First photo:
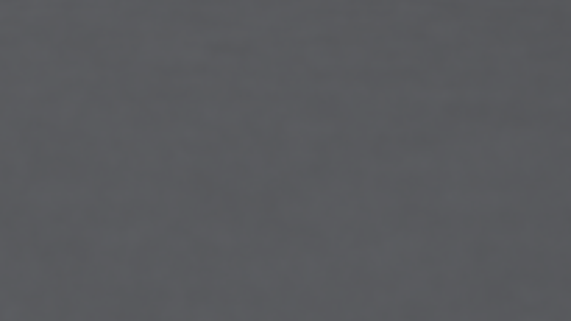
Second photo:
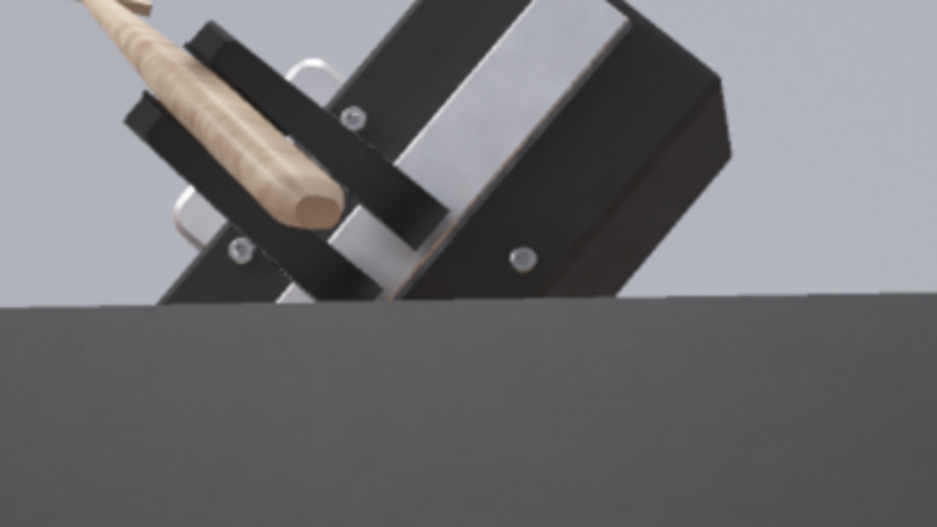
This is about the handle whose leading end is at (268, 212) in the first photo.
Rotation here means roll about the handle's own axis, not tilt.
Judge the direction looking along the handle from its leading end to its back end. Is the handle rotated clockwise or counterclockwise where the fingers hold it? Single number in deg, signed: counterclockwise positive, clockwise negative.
28
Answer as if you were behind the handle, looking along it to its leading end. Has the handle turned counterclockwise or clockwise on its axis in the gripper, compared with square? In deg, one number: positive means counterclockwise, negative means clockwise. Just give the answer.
-28
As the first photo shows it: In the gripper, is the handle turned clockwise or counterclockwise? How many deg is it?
Clockwise, 28 degrees
